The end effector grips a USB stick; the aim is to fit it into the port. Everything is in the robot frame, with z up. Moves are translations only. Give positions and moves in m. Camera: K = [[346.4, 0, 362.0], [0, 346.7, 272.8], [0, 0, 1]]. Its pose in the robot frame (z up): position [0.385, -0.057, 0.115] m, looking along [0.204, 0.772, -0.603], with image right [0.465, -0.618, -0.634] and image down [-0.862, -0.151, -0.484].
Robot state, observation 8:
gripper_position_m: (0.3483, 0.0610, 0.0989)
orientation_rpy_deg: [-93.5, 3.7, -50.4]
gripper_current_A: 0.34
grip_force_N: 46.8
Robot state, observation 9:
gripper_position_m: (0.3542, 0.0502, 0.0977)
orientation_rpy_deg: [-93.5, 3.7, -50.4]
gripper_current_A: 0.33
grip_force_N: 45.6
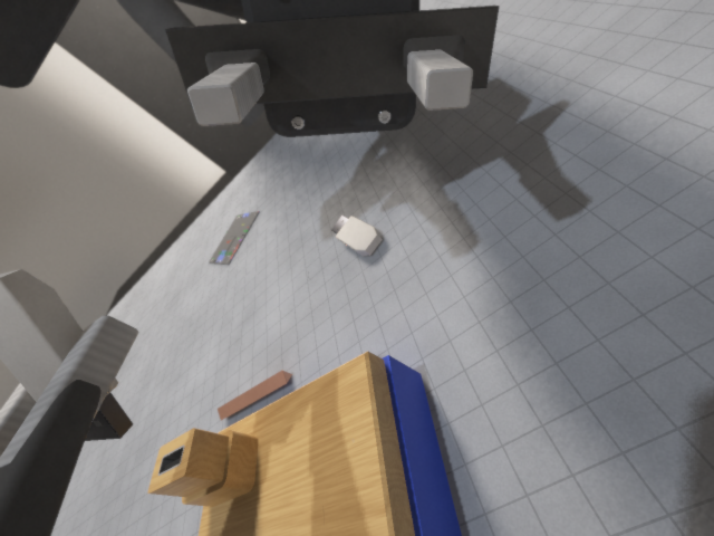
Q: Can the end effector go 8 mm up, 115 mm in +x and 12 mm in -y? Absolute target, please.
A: (0.4692, 0.0382, 0.1057)

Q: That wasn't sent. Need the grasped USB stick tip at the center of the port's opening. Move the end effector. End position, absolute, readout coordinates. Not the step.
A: (0.3425, 0.0652, 0.0714)

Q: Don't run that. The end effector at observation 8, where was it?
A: (0.3483, 0.0610, 0.0989)
